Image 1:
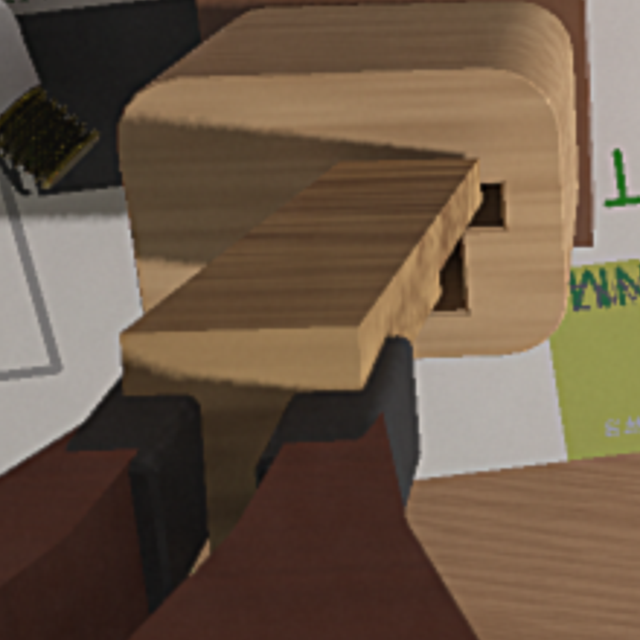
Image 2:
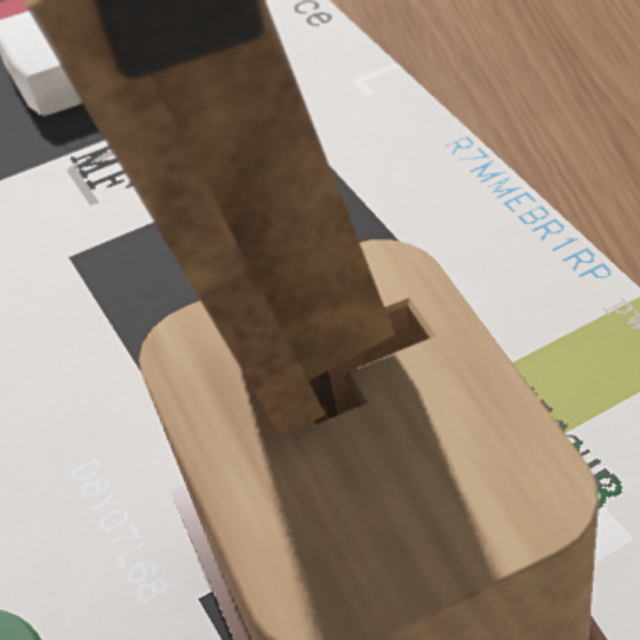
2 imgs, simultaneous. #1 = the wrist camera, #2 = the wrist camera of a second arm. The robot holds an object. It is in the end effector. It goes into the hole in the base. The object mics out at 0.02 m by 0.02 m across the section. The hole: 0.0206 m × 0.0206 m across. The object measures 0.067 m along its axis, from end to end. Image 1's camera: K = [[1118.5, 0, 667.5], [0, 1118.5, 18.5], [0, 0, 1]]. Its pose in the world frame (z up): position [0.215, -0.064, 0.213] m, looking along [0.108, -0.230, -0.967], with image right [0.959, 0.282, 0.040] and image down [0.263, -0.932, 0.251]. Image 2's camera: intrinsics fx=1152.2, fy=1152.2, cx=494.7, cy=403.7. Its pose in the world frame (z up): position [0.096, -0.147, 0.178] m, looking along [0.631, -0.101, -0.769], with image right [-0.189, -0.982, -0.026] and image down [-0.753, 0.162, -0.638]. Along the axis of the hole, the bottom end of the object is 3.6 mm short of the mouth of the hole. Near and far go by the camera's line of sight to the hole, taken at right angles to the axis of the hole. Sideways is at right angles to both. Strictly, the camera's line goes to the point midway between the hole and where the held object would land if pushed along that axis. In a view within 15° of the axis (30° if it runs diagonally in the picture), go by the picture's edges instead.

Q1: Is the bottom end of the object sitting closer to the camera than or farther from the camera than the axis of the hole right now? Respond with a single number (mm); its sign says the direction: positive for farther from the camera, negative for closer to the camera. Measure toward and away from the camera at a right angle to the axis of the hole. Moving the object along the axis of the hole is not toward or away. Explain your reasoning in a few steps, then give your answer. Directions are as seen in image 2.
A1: Image 2: tip at (319, 351), hole at (353, 344)
Image 1: tip at (412, 228), hole at (434, 251)
Let g be the gap along the axis, d the offset away from image 2's camera, and s the offset to the right in image 2
s ≈ -4.8 mm
In image 2 it looks -0.2 mm out along the axis: 0.69 g + 0.73 d + 0.02 s = -0.2
In image 1 it looks -4.1 mm across the axis (right is positive): 0.99 d + 0.11 s = -4.1
Solving: g = 3.7 mm, d = -3.6 mm
=> -3.6

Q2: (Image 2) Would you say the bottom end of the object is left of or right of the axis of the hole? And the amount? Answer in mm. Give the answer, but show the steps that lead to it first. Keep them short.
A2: Tip at (319, 351), hole at (353, 344)
Gap along the axis ≈ 3.6 mm
Pushed straight in, it lands at (323, 368)
Its miss has a component of 34.1 px left
Scale that way ≈ 7.17 px/mm
Offset = 34.1 / 7.17 = 4.8 mm
=> Left, 4.8 mm

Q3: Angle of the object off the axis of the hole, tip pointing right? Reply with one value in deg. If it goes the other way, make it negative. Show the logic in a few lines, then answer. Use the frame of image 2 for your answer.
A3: Tip at (319, 351)
30 mm back along its center line: (245, 198)
If it were straight, that would be at (283, 178)
The difference has a component of 40.7 px left
At about 8.71 px/mm, that's 40.7 / 8.71 = 4.7 mm
Its tail end leans asin(4.7 / 30) = 9° that way, so its tip points right
=> +9

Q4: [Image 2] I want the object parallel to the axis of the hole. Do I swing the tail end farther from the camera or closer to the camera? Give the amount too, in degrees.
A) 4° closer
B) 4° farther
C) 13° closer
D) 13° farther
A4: B
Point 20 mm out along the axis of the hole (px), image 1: (410, 319)
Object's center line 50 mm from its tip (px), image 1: (308, 363)
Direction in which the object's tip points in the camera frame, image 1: [-0.02, -0.09, 1.00]
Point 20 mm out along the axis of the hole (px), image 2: (334, 238)
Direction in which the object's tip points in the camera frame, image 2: [0.16, 0.55, 0.82]
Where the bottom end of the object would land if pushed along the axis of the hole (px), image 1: (417, 217)
